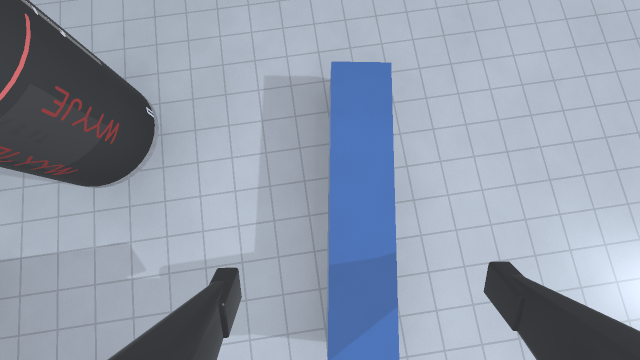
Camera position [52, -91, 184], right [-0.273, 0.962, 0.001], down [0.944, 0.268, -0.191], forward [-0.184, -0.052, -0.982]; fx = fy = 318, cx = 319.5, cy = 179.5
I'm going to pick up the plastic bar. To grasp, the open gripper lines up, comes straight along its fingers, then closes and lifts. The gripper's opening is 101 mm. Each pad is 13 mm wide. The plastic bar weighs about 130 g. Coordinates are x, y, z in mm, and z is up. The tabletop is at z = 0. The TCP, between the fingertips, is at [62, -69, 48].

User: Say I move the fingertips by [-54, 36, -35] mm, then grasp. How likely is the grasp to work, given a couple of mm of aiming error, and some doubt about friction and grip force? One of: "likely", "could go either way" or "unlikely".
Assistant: unlikely

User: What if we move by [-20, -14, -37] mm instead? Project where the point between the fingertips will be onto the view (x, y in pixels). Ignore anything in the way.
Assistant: [338, 227]

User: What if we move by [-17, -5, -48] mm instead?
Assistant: [350, 237]

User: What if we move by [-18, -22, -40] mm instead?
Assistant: [323, 227]

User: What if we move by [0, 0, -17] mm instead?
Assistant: [358, 275]
